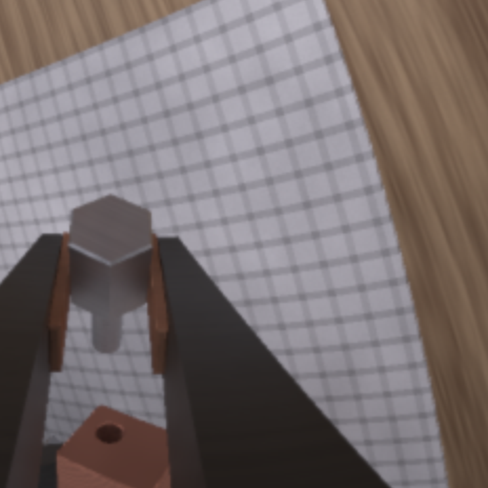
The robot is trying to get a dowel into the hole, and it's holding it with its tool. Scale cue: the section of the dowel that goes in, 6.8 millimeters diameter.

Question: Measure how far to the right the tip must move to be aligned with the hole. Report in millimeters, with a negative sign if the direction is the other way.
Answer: 1.6
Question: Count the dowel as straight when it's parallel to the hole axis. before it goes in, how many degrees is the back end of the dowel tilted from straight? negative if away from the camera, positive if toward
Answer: +19°
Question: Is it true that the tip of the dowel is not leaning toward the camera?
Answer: Yes
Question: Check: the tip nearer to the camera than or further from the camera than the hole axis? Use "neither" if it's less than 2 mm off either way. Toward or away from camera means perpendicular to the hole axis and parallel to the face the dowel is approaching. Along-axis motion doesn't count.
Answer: neither
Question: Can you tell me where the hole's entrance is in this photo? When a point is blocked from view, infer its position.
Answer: [109, 432]
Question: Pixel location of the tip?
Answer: [106, 342]
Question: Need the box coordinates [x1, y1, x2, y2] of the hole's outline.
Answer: [95, 423, 123, 442]
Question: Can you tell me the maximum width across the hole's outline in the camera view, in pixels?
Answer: 28
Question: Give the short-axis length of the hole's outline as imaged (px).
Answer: 19
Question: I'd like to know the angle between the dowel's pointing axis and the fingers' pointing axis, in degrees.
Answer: 66
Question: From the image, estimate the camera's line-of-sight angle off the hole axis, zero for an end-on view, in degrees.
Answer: 37
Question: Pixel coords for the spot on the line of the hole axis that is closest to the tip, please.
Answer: [113, 343]
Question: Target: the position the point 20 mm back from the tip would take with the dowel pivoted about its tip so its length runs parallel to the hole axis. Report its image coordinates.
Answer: [108, 280]
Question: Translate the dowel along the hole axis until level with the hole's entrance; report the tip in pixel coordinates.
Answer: [103, 432]
